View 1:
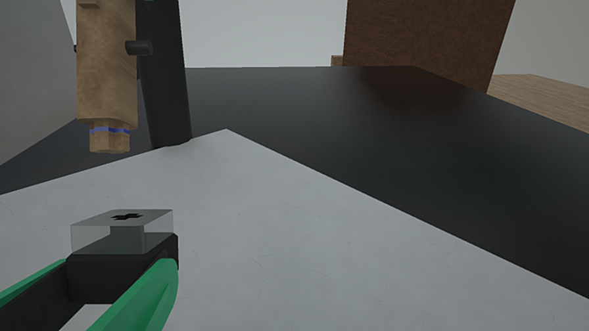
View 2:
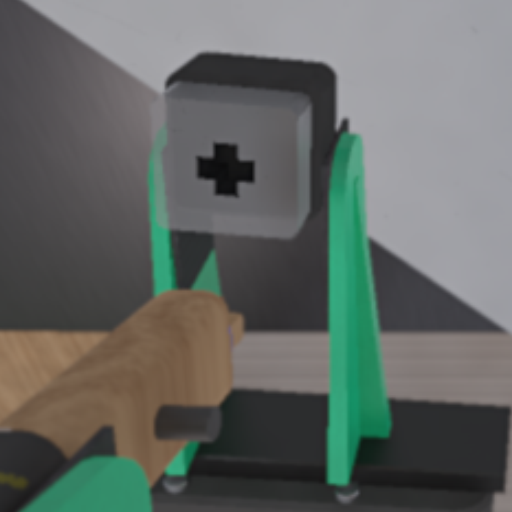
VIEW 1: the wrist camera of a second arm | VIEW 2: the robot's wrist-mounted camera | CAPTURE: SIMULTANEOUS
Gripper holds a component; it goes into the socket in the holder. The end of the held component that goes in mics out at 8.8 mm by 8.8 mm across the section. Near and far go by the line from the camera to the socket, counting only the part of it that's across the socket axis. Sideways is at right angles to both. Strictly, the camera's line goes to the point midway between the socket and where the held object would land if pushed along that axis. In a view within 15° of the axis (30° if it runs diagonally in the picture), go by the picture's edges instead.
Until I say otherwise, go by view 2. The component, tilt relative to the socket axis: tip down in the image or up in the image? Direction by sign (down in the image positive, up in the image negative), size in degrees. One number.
8
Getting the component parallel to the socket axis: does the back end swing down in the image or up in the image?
down
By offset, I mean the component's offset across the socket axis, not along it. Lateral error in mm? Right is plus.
3 mm
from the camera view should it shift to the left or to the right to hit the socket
to the left
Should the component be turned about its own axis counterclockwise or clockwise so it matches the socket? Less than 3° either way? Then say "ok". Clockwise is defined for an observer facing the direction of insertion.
clockwise
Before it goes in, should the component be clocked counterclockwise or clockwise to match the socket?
clockwise
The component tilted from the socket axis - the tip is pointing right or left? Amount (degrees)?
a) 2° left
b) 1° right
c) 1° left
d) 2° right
d
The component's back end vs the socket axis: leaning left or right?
left
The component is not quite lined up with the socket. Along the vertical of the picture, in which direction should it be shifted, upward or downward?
Upward
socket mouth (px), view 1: (126, 216)
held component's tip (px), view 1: (110, 151)
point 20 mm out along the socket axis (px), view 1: (124, 156)
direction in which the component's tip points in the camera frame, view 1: [0.06, 1.00, -0.07]
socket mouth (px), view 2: (225, 170)
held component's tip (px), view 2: (213, 324)
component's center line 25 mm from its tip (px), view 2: (133, 404)
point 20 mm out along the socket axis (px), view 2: (181, 221)
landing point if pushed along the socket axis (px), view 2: (256, 256)
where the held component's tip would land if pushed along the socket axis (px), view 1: (113, 229)
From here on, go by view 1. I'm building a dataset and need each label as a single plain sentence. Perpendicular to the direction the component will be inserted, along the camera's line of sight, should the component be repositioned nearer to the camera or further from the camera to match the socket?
It should be repositioned further from the camera.
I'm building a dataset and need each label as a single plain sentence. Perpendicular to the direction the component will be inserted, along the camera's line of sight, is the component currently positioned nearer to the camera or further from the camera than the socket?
It is positioned nearer to the camera.
